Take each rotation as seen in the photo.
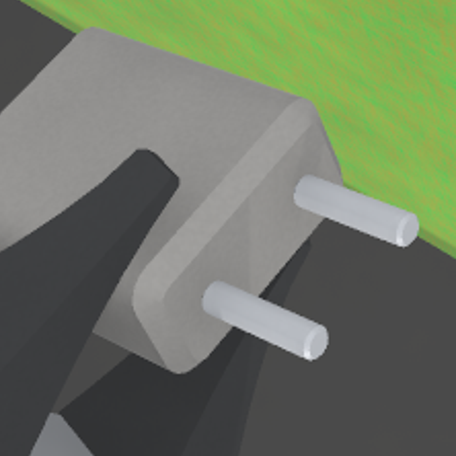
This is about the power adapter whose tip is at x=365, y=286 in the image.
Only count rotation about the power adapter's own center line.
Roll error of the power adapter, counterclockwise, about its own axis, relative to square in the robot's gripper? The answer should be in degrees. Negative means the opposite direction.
-26.9

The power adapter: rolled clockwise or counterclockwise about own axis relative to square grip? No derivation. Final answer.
Clockwise
